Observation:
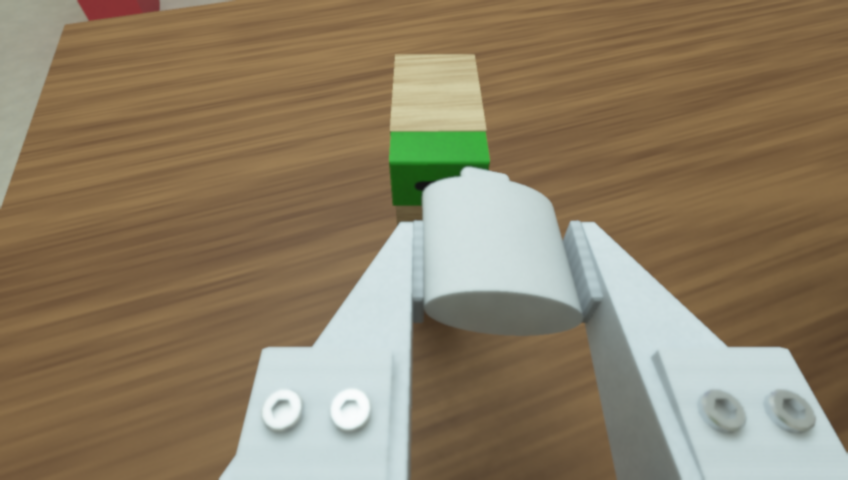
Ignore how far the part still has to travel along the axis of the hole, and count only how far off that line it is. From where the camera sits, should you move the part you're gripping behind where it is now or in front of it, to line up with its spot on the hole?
Behind

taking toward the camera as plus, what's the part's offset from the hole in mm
+4.2 mm

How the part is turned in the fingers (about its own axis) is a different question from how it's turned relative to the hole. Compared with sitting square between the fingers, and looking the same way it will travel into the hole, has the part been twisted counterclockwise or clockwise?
clockwise

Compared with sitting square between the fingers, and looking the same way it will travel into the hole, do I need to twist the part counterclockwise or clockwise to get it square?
counterclockwise

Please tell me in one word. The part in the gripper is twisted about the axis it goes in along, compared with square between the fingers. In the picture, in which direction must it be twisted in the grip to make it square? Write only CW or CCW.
CCW

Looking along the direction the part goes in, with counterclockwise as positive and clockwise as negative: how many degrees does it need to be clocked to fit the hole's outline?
15°

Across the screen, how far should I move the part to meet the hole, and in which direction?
10.2 mm to the left

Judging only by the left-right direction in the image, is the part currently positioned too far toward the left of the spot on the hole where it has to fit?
No
